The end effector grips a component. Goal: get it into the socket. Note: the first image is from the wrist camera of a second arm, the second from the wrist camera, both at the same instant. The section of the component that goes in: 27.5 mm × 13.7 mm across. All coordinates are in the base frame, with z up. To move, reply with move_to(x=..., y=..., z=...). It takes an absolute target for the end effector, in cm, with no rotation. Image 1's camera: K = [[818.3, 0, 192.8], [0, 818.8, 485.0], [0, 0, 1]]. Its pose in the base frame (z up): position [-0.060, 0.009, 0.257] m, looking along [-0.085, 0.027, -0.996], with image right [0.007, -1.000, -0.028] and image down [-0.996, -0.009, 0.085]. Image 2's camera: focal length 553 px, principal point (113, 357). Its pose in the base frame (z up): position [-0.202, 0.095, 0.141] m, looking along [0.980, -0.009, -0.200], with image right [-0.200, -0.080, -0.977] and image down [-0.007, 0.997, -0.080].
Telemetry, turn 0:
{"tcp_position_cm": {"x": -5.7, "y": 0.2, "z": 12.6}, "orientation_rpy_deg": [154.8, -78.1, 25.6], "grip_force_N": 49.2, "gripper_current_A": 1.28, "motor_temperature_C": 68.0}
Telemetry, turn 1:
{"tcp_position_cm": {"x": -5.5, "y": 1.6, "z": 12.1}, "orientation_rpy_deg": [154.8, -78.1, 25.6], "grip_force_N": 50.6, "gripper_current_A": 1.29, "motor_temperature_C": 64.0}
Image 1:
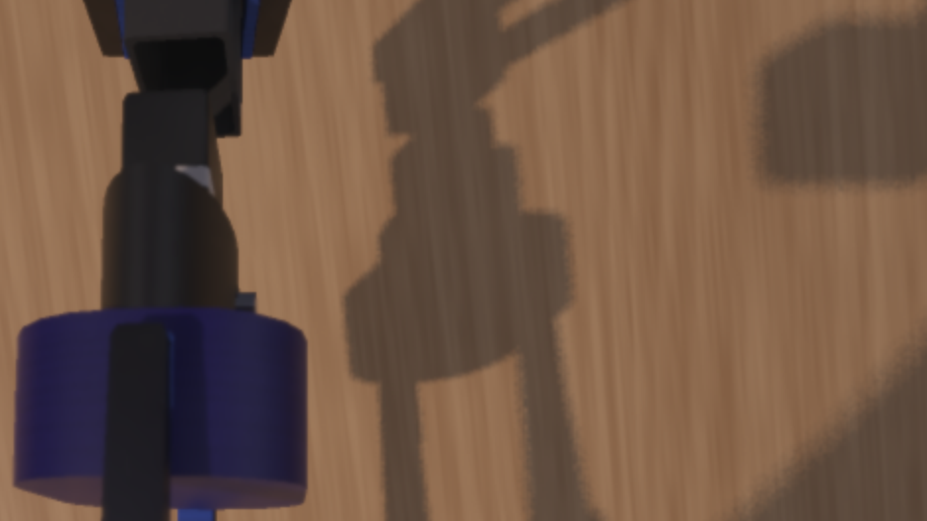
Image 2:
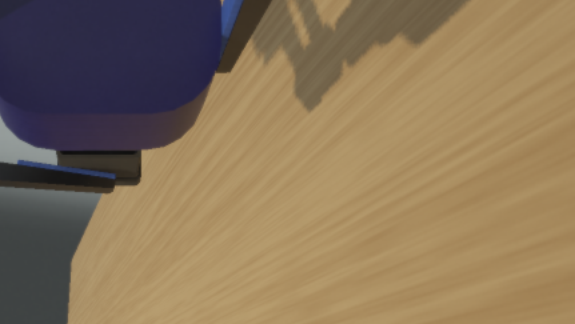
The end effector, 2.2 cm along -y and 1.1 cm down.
move_to(x=-5.5, y=-0.6, z=11.0)
